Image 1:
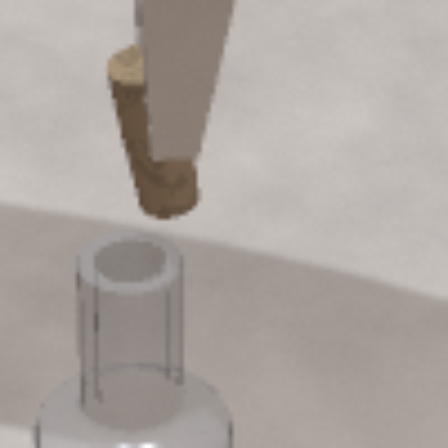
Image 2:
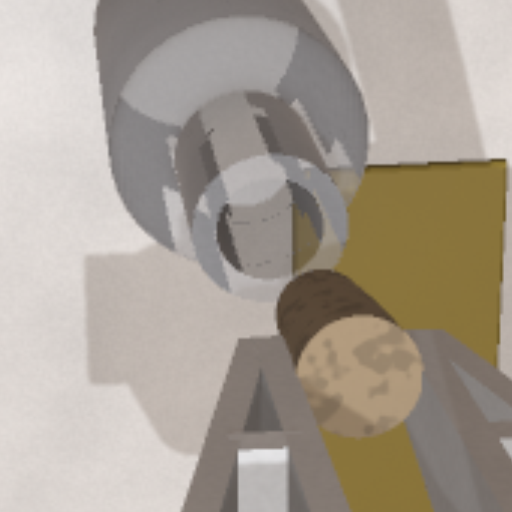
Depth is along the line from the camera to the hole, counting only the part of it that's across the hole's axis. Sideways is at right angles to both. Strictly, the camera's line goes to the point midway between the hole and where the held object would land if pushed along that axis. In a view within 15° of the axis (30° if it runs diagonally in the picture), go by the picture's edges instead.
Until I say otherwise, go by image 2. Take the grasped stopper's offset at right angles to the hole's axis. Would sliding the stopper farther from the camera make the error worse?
Yes

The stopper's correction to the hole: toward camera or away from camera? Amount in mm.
Toward camera, 8.2 mm.

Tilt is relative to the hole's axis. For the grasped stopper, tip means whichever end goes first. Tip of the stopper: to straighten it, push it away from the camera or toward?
Toward

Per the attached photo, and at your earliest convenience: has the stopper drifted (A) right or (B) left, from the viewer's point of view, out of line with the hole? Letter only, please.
A

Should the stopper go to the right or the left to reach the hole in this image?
The left

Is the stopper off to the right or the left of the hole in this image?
The right
